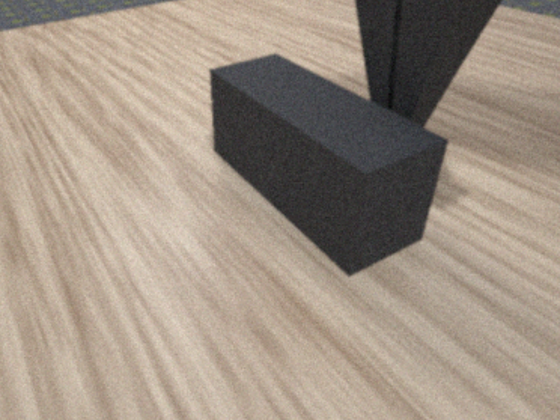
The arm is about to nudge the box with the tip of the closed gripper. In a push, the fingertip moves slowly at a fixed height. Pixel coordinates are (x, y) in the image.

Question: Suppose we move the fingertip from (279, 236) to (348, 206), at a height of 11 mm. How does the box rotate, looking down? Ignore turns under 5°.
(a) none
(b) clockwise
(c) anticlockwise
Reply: c
